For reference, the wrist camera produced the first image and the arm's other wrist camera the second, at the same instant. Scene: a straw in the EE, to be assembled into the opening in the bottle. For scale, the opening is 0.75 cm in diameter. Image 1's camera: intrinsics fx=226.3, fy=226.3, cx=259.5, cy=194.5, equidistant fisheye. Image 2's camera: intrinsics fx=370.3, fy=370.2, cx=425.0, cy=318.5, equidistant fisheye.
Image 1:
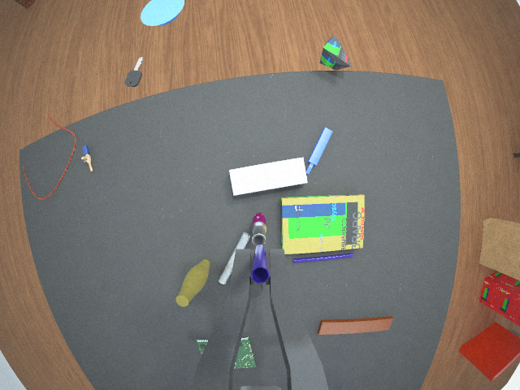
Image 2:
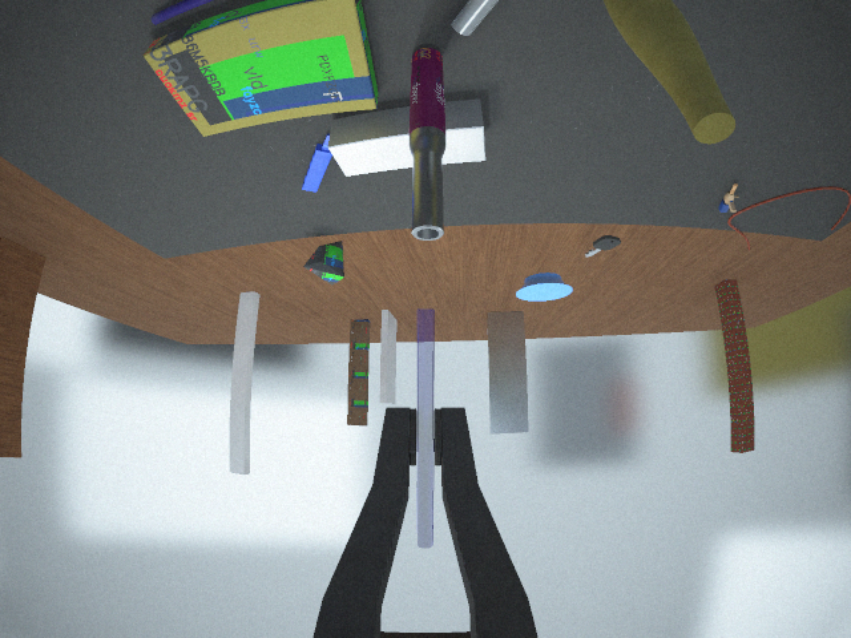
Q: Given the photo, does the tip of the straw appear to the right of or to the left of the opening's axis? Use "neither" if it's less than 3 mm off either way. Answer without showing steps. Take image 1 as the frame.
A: neither
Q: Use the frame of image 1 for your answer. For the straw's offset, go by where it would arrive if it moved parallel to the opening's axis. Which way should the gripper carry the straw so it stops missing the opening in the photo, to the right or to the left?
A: It should carry it to the left.
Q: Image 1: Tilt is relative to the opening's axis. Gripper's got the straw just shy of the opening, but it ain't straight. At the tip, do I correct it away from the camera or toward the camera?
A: Toward
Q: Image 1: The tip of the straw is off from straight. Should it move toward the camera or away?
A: toward
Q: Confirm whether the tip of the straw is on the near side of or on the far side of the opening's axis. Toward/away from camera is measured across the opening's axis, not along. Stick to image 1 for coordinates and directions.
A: Near side
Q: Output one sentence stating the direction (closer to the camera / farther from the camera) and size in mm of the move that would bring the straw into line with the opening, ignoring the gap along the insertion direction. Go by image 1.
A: Move it 1.3 mm farther from the camera.
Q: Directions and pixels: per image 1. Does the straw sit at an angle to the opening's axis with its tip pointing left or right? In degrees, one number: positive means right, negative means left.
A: 0
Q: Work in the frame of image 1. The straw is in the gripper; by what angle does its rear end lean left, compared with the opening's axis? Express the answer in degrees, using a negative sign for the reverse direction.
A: 0
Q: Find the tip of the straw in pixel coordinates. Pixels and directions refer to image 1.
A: (259, 248)
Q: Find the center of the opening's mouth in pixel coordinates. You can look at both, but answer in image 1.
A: (258, 240)
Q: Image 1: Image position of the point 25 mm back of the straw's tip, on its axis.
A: (259, 253)
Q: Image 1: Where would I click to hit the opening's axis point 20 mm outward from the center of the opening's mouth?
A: (258, 248)
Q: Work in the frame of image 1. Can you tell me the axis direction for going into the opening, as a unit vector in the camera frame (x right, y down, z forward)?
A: [0.00, -0.07, 1.00]
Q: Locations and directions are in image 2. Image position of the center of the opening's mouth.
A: (427, 234)
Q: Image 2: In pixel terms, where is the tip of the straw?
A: (425, 309)
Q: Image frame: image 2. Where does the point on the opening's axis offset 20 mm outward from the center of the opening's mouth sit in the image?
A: (428, 291)
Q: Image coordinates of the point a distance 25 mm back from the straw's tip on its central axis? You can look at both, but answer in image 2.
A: (425, 390)
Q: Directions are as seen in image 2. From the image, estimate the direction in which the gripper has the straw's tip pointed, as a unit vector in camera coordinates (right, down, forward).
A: [0.00, -1.00, 0.05]
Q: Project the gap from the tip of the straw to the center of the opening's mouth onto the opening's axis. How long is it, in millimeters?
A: 25.5 mm
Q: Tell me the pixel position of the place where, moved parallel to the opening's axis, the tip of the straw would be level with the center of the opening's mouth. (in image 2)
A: (425, 235)
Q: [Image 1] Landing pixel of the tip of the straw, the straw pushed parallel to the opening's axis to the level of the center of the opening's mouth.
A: (259, 238)
